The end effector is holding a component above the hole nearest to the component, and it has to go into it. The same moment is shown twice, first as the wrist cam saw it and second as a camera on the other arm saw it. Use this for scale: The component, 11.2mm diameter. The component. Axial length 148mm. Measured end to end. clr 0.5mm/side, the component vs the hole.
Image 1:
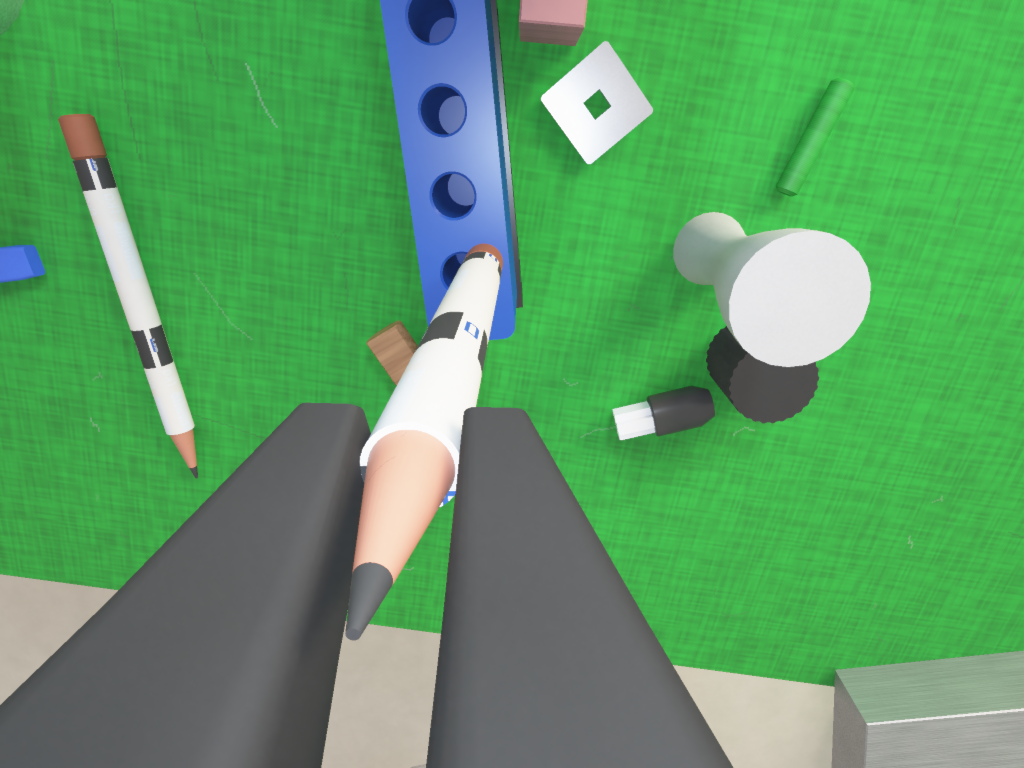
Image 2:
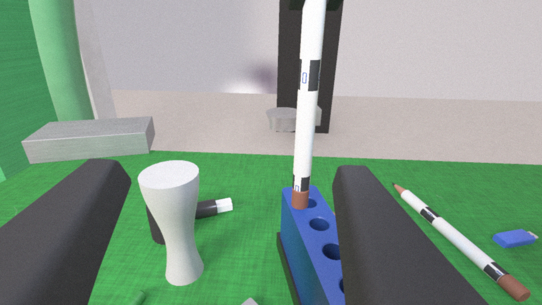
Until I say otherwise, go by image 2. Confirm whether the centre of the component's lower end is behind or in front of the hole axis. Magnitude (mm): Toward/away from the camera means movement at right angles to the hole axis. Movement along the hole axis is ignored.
5.3 mm in front

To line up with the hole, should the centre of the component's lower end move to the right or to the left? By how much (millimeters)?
5.5 mm right
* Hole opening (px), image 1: [462, 274]
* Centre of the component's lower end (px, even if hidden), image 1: [484, 262]
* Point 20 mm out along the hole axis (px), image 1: [455, 289]
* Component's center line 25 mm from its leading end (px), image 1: [478, 279]
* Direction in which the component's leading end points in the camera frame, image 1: [0.02, -0.37, 0.93]
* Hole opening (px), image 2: [307, 202]
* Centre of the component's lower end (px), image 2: [299, 205]
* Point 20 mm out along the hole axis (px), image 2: [310, 177]
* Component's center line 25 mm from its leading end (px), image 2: [301, 173]
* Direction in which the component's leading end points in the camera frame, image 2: [-0.02, 0.91, 0.42]
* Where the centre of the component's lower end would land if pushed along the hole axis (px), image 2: [299, 205]
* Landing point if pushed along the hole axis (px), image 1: [484, 261]

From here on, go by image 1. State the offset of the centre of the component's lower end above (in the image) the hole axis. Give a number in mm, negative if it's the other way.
3.7

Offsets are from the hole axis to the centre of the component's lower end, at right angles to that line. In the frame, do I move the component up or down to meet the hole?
down

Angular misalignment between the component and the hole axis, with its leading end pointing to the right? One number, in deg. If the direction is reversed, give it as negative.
0
